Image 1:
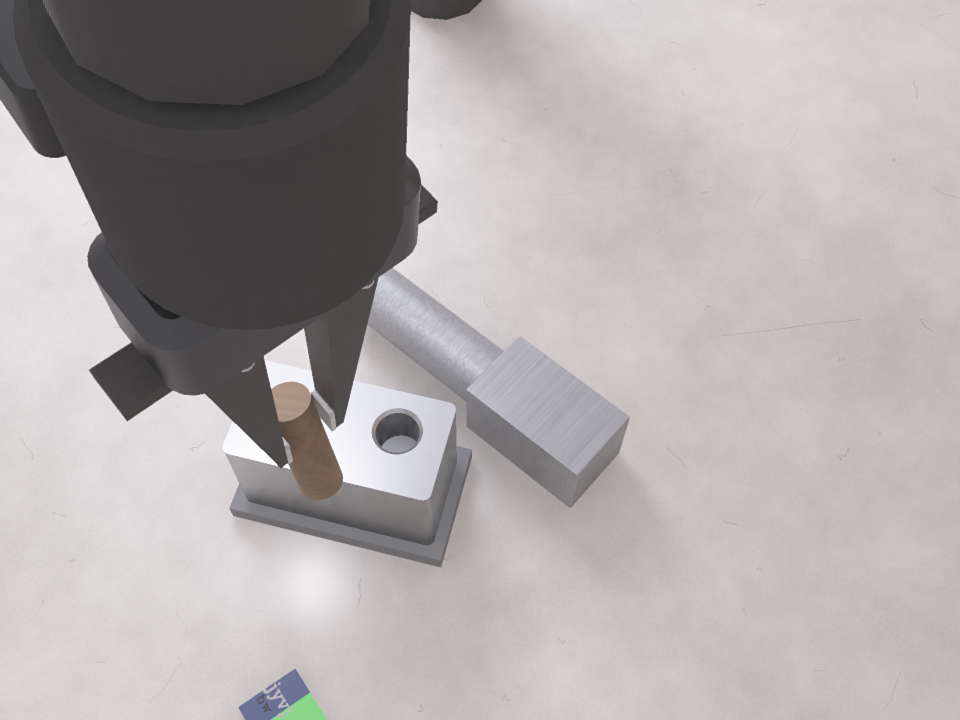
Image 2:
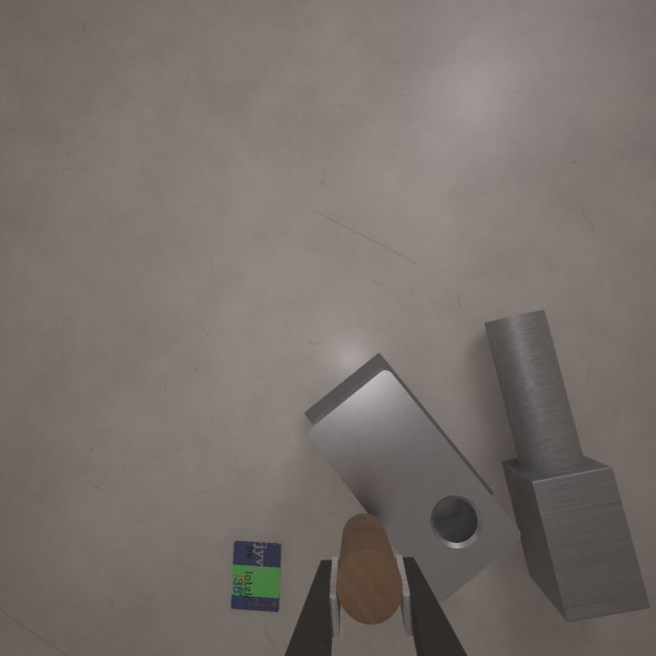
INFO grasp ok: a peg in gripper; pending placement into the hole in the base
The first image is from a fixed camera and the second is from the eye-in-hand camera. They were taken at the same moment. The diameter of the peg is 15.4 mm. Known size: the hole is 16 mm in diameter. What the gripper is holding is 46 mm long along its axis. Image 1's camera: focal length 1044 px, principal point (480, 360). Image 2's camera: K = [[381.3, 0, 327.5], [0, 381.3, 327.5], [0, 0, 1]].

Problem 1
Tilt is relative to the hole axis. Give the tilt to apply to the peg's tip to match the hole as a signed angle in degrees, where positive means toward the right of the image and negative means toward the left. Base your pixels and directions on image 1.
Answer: -5°
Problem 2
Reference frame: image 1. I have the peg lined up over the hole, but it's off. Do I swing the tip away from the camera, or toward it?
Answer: Away from the camera.
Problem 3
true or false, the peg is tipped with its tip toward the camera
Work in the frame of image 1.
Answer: true
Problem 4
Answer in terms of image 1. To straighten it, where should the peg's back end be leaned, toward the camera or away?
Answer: It should be leaned toward the camera.
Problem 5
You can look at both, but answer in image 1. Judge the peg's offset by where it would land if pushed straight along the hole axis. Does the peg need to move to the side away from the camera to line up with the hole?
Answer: Yes
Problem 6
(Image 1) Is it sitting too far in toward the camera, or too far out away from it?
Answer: Too far in toward the camera
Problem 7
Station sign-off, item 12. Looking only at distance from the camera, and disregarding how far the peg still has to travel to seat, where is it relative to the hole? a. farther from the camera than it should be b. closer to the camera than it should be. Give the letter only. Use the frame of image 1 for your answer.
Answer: b
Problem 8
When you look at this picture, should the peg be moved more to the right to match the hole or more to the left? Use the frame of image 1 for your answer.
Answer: right
